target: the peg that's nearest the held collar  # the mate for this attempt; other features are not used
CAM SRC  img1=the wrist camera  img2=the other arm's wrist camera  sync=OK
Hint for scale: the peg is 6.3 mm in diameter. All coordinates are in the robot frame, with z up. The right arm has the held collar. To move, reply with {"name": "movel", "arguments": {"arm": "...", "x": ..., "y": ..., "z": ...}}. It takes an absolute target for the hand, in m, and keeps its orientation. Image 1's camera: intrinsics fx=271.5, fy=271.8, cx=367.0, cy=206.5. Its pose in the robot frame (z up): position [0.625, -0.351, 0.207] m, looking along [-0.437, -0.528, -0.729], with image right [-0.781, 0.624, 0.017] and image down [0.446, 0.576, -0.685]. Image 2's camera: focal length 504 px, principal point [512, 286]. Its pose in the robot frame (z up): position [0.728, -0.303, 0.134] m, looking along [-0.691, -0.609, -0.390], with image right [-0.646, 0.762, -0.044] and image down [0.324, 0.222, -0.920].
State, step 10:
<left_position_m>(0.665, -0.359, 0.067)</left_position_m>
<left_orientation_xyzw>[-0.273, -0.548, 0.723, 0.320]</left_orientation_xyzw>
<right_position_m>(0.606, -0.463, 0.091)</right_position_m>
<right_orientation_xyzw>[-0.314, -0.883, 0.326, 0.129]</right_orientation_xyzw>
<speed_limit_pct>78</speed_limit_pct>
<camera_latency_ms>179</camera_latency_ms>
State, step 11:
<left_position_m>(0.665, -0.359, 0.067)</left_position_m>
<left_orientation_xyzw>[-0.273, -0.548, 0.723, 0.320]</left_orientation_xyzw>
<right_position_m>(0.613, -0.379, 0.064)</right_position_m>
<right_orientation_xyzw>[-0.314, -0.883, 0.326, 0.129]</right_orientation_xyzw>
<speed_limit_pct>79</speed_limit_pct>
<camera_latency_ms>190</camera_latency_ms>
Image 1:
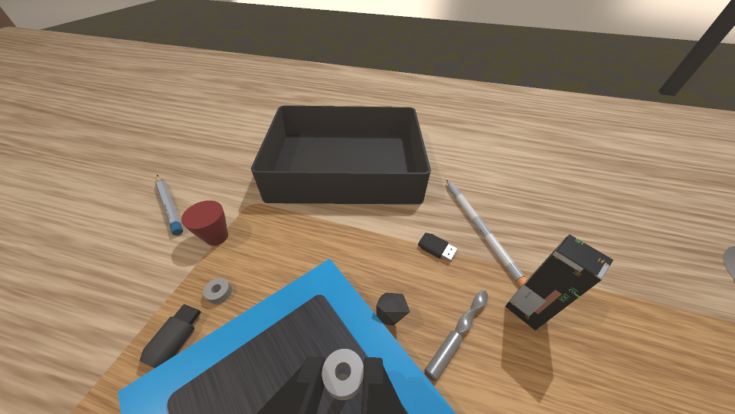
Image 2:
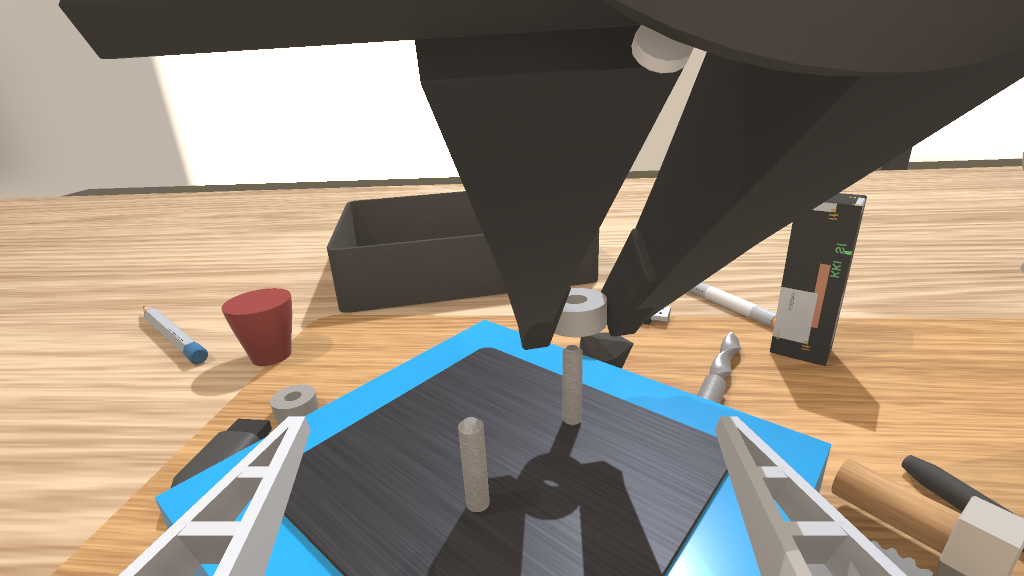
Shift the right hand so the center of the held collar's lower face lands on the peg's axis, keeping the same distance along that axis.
{"name": "movel", "arguments": {"arm": "right", "x": 0.614, "y": -0.380, "z": 0.064}}
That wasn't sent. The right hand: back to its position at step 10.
{"name": "movel", "arguments": {"arm": "right", "x": 0.606, "y": -0.463, "z": 0.091}}
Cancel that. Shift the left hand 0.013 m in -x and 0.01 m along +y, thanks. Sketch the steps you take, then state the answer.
Now at (0.665, -0.359, 0.067)
Move by (-0.013, 0.010, 0.000)
x: 0.665 - 0.013 = 0.652
y: -0.359 + 0.010 = -0.349
z: 0.067 + 0.000 = 0.067
Answer: {"name": "movel", "arguments": {"arm": "left", "x": 0.652, "y": -0.349, "z": 0.067}}
